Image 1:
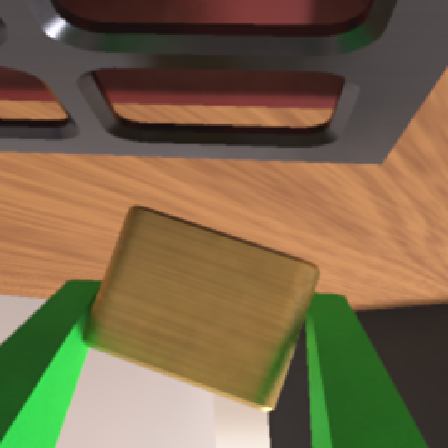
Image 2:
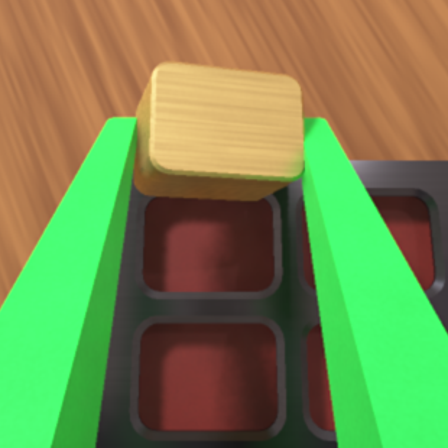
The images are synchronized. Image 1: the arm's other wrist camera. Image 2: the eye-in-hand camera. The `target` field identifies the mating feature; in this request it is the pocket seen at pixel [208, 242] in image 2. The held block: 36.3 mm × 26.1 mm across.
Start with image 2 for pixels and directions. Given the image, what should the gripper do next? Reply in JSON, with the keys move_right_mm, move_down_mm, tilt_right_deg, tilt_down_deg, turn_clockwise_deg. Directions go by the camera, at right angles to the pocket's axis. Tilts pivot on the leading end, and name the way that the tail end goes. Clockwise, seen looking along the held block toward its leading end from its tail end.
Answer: {"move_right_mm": 1.6, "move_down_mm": 22.5, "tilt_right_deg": -16, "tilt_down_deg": 1, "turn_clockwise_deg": 0}
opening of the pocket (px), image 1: (217, 113)
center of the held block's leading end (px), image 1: (226, 243)
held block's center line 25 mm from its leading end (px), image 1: (182, 367)
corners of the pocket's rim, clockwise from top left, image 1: (82, 73), (350, 78), (326, 145), (119, 138)
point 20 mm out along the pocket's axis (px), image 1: (210, 234)
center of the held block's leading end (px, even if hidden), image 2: (201, 151)
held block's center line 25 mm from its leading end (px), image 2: (229, 122)
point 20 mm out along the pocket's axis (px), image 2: (207, 234)
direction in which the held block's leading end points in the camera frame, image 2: [-0.27, 0.27, 0.92]
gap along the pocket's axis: 17.3 mm
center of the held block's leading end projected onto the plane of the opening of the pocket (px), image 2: (203, 165)
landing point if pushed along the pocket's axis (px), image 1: (231, 157)
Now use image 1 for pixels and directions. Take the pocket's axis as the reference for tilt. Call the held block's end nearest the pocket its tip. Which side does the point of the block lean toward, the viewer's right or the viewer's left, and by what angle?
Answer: The viewer's right, 16°
